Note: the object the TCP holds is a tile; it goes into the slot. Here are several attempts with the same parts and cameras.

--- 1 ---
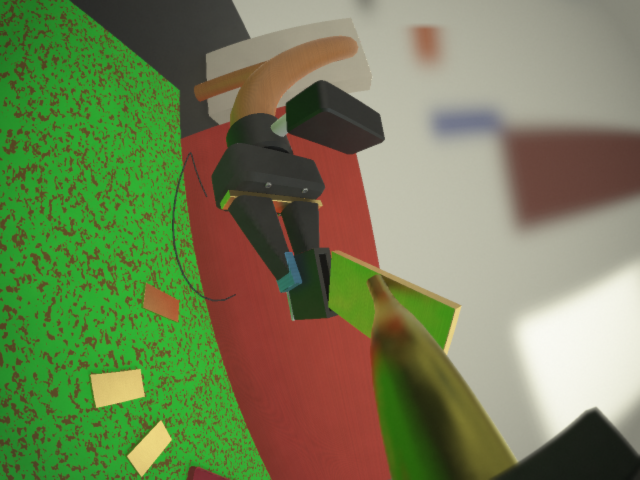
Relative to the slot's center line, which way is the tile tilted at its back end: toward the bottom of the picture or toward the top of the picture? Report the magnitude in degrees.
down, 27 degrees
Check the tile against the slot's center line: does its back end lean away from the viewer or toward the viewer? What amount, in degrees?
toward, 15 degrees
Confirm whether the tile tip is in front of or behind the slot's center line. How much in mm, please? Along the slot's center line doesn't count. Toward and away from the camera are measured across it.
in front, 6.8 mm
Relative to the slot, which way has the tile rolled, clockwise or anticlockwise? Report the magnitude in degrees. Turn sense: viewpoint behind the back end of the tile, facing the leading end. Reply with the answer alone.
anticlockwise, 4 degrees
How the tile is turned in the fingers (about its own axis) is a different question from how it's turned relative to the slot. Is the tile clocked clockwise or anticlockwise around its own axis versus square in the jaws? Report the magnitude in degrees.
clockwise, 30 degrees

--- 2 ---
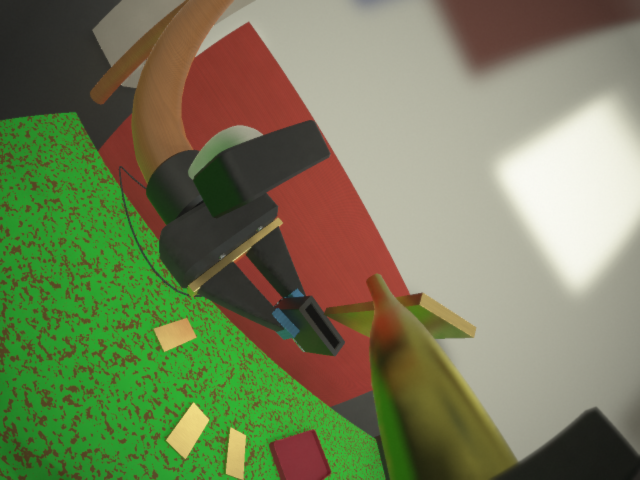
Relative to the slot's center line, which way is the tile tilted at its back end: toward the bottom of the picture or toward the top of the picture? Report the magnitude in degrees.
0 degrees
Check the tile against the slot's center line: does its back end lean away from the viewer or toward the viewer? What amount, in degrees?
toward, 17 degrees
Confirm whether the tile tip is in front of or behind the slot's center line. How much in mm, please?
behind, 3.7 mm
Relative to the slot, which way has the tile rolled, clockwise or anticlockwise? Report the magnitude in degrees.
anticlockwise, 21 degrees
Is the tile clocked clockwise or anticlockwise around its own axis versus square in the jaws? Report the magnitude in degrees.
anticlockwise, 23 degrees
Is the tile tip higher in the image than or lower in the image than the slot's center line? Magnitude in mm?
higher, 2.6 mm

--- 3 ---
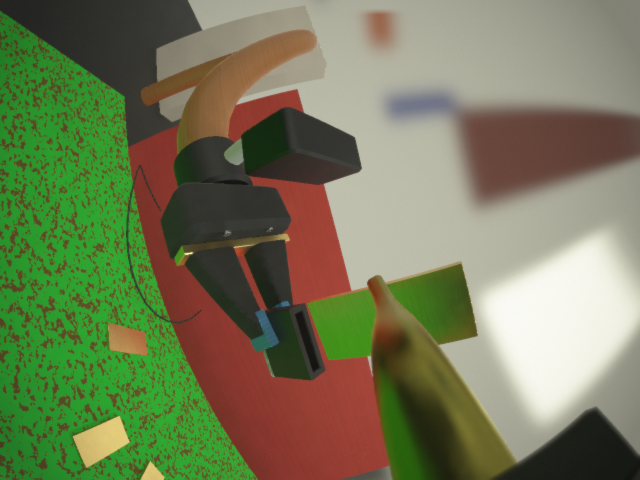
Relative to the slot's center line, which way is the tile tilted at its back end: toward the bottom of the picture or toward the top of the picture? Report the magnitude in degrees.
up, 3 degrees
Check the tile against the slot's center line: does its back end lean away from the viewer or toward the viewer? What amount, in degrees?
away, 7 degrees
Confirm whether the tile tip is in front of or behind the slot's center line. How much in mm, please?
in front, 1.7 mm
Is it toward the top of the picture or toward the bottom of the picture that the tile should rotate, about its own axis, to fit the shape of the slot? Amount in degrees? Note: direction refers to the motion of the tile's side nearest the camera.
up, 6 degrees
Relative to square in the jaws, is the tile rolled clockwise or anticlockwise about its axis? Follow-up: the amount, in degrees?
clockwise, 17 degrees
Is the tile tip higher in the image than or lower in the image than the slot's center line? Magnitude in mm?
higher, 5.9 mm

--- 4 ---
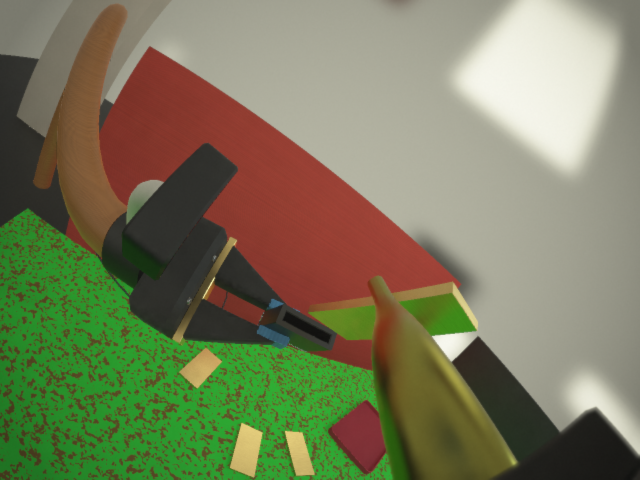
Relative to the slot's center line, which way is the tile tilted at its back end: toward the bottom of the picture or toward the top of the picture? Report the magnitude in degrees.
down, 6 degrees
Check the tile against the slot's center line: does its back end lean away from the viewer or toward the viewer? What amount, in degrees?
away, 9 degrees
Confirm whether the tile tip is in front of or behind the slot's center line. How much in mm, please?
behind, 0.1 mm
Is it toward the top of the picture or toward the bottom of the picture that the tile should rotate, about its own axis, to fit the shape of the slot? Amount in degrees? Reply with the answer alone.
down, 1 degree
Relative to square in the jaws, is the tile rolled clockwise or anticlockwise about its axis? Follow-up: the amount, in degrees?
anticlockwise, 18 degrees
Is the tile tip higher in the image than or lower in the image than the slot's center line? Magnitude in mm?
higher, 0.2 mm

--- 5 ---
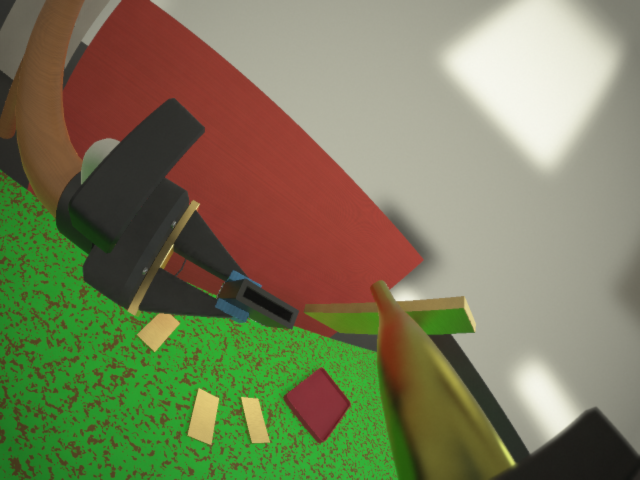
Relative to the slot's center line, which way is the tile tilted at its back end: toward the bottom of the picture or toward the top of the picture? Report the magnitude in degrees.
down, 1 degree
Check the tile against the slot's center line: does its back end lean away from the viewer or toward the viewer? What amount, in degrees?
away, 9 degrees
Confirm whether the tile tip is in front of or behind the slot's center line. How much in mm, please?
behind, 17.1 mm
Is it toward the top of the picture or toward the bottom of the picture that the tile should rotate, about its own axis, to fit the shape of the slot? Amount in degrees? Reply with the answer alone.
up, 3 degrees
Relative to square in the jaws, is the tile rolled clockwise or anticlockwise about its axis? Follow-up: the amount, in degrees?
anticlockwise, 27 degrees
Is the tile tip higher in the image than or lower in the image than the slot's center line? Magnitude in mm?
lower, 8.0 mm
